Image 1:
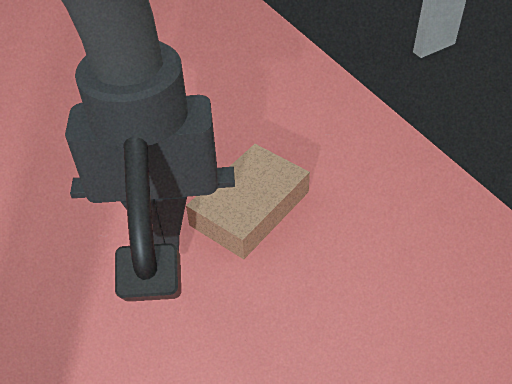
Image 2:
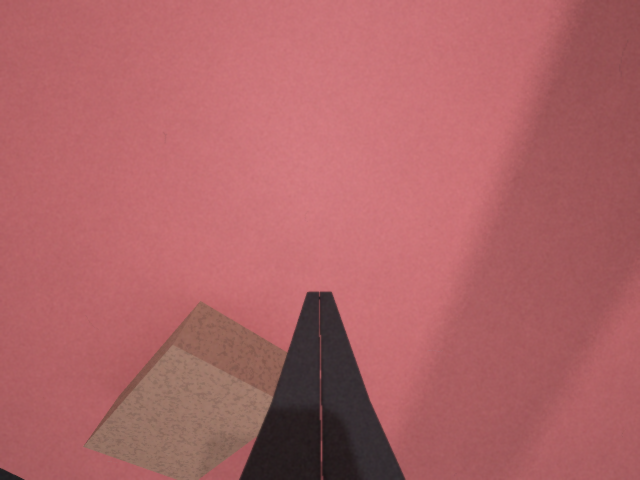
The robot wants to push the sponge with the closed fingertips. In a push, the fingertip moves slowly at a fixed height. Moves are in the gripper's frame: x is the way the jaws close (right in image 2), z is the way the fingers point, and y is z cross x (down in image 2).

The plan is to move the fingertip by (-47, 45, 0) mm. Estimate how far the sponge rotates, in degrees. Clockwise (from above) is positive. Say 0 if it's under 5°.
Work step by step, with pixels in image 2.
The push goes from (319, 296) to (228, 369).
In image 2, it goes mostly left.
The center of mass is at (195, 401).
The push's line passes through the center of mass.
Pushing left, through the center of mass, slides it with almost no turn.
Answer: 0

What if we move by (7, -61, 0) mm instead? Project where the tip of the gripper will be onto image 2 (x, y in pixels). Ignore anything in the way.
(338, 147)

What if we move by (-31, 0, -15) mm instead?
(236, 323)

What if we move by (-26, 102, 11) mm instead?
(280, 415)
